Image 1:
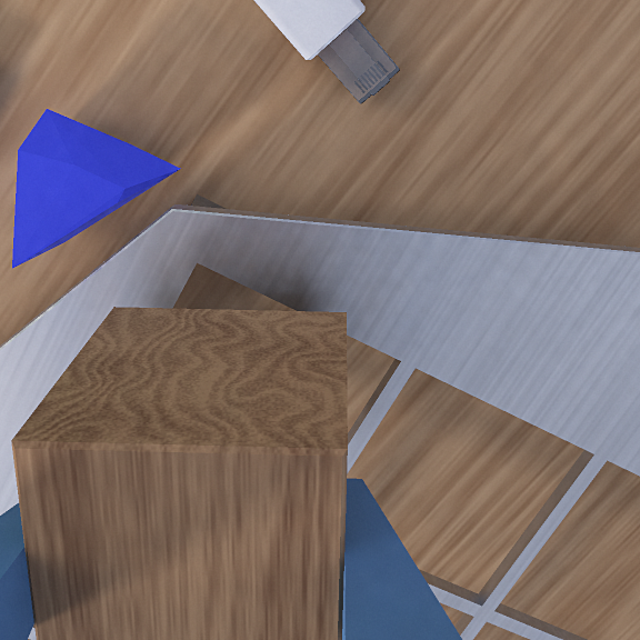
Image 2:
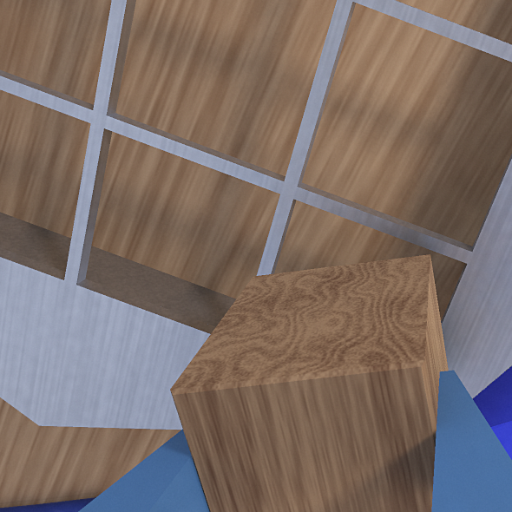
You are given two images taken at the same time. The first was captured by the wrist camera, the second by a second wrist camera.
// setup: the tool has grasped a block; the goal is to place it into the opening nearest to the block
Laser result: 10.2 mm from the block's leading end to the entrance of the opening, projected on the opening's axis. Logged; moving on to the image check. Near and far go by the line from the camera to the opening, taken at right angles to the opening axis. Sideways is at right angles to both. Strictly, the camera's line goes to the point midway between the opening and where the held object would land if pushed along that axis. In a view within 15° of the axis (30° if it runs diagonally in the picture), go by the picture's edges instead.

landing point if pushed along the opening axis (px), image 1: [236, 385]

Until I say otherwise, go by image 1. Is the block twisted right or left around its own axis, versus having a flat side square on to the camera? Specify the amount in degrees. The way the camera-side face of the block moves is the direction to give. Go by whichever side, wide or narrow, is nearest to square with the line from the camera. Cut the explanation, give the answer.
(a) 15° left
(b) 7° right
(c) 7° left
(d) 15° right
a
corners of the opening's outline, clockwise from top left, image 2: [293, 198], [467, 263], [407, 406], [248, 348]

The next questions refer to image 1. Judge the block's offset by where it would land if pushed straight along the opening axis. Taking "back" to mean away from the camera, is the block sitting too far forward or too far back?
too far forward
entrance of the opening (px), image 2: [353, 307]
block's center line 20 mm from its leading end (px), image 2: [345, 389]
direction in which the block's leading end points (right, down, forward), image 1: [0.01, -0.28, 0.96]
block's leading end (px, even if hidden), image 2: [357, 342]
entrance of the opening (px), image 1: [249, 404]
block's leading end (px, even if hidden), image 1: [233, 410]

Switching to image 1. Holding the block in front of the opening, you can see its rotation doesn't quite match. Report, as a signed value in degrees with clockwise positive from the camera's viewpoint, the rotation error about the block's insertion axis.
-28 degrees
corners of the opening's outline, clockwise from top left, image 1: [196, 262], [401, 361], [294, 528], [98, 447]
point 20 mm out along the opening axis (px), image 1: [243, 458]
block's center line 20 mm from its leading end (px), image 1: [216, 469]
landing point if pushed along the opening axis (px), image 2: [365, 322]

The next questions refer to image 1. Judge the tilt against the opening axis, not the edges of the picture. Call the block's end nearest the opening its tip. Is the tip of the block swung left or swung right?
It's swung right.

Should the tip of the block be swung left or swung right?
It should be swung left.
